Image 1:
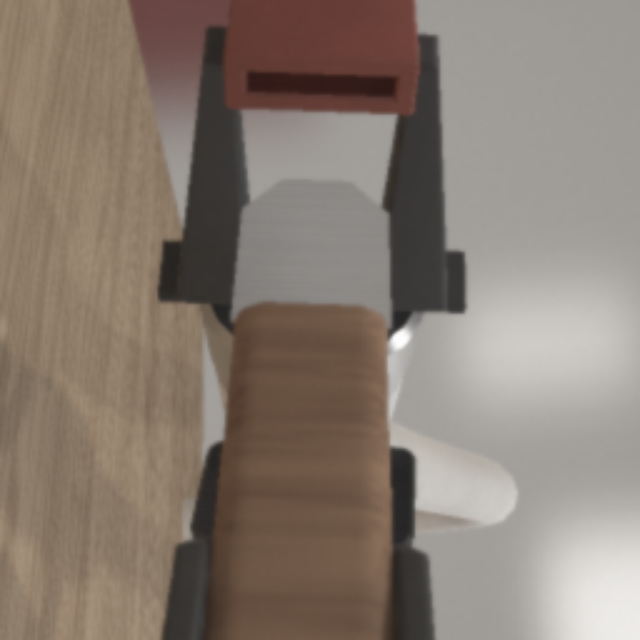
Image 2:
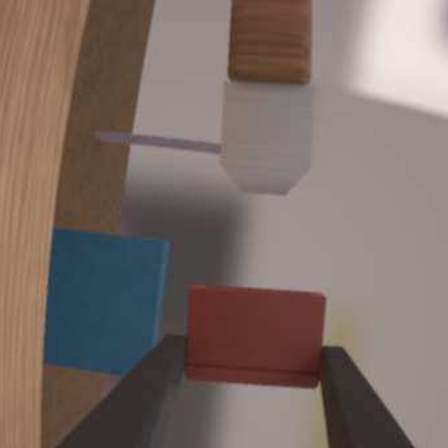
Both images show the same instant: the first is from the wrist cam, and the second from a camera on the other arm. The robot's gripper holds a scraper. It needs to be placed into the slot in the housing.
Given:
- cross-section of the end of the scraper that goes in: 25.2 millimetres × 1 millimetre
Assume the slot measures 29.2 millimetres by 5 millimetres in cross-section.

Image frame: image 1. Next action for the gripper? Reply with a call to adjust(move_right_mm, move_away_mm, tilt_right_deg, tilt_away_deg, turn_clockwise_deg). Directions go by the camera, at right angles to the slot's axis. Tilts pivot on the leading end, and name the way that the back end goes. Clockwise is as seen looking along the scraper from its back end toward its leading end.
adjust(0.0, 0.0, 0, 0, 0)
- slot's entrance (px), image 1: [320, 86]
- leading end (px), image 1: [316, 181]
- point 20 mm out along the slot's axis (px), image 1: [317, 155]
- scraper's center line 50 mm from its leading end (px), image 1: [307, 415]
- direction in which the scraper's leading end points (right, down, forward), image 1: [0.03, -0.79, 0.61]
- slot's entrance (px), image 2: [258, 289]
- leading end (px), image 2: [263, 194]
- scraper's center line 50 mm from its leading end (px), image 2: [270, 29]
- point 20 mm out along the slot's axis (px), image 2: [262, 218]
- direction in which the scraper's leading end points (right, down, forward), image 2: [-0.05, 0.99, 0.15]
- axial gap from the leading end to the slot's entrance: 0.0267 m
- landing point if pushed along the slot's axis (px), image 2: [258, 289]
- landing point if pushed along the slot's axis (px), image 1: [320, 86]
